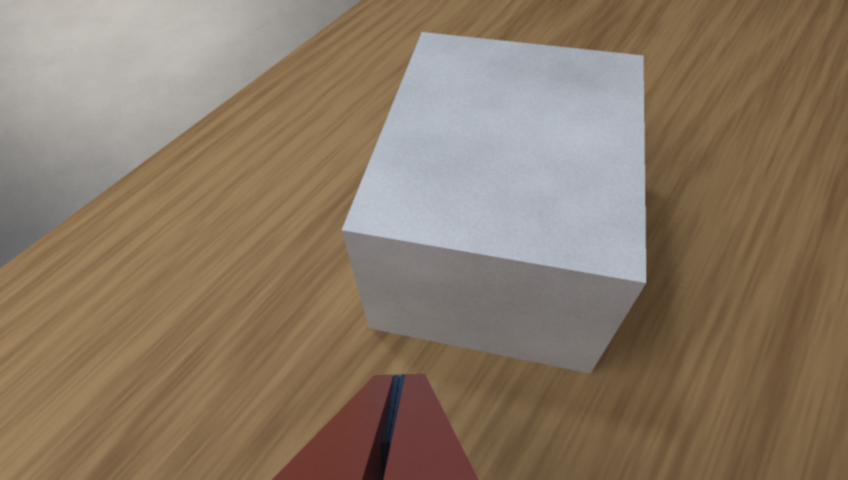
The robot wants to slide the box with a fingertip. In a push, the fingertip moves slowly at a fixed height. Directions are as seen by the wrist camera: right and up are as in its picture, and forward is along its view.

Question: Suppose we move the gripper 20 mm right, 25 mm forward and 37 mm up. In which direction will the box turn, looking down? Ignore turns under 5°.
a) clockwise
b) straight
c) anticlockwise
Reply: b

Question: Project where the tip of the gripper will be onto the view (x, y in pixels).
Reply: (467, 250)

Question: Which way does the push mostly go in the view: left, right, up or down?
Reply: up

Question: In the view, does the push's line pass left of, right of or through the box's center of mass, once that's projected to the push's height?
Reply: Through it
